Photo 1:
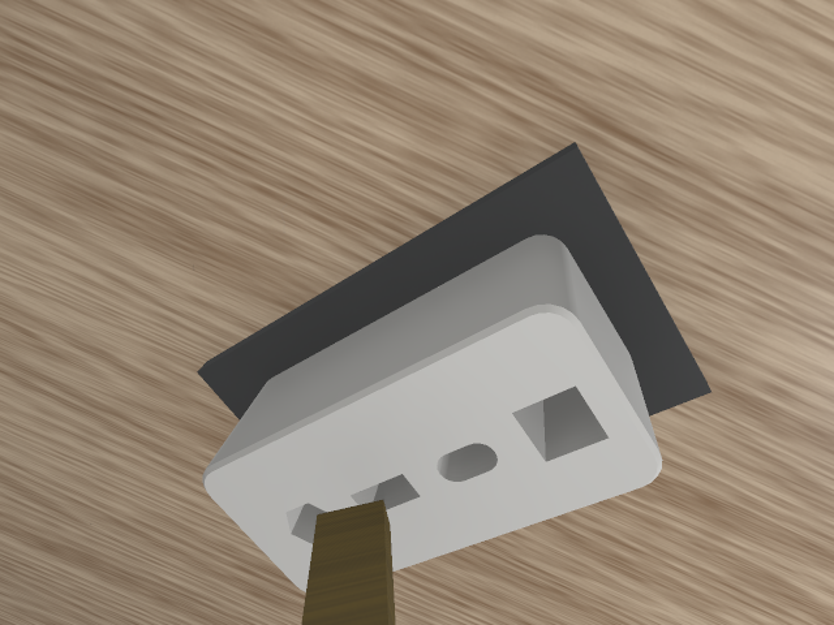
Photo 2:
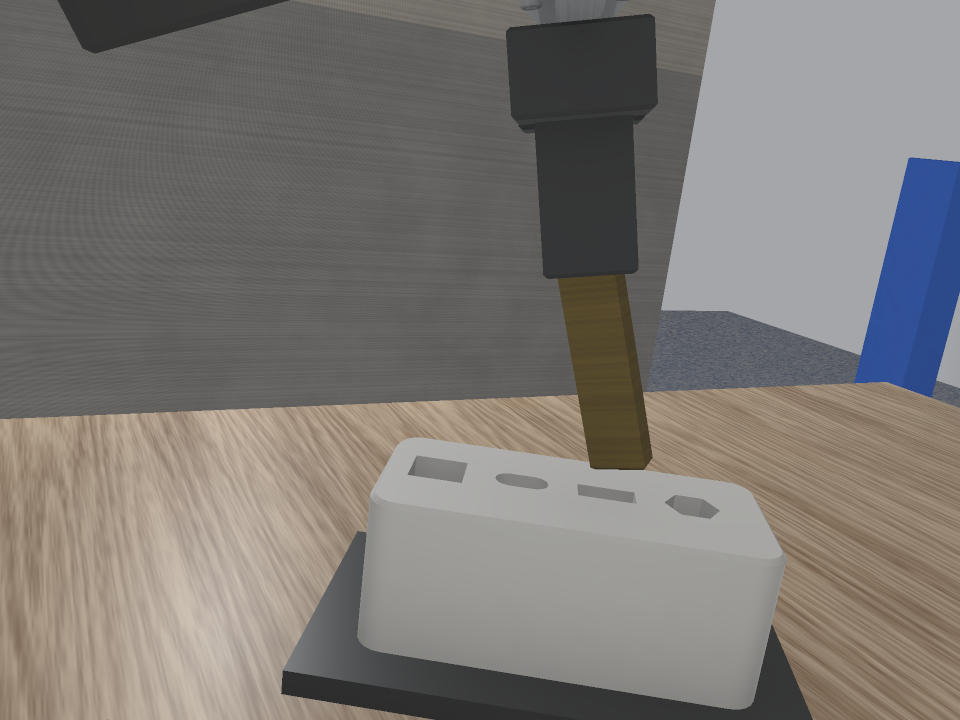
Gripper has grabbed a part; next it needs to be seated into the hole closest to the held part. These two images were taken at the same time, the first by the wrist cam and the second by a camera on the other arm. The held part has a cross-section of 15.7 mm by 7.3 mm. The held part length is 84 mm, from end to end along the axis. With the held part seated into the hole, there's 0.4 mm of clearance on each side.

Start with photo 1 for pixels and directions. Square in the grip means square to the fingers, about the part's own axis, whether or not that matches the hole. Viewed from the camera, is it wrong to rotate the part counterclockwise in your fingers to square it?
No
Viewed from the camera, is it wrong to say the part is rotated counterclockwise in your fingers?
Yes
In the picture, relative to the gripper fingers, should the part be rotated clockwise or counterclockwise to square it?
It should be rotated counterclockwise.
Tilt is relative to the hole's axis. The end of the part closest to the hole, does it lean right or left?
It leans left.
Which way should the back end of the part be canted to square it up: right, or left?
It should be canted left.
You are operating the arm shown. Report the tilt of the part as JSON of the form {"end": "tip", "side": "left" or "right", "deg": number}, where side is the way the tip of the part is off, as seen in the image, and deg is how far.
{"end": "tip", "side": "left", "deg": 10}
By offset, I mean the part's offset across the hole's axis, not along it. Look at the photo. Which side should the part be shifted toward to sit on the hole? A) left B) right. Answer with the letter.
B
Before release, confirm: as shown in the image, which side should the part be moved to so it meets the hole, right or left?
Right
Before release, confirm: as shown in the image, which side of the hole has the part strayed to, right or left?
Left
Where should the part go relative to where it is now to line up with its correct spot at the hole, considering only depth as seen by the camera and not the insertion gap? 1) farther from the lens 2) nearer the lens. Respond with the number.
1
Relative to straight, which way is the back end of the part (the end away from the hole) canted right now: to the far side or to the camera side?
Camera side
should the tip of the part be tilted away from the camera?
no
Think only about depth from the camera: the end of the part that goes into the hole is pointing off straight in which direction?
Away from the camera
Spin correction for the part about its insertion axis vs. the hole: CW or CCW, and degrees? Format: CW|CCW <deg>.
CCW 22
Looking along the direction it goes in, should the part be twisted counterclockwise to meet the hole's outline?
Yes.
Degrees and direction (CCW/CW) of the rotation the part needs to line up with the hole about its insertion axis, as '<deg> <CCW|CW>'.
22 CCW
